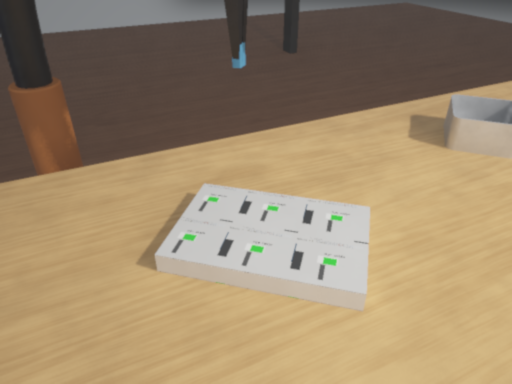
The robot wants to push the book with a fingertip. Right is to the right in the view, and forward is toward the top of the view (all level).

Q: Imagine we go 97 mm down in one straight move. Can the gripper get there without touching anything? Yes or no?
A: Yes
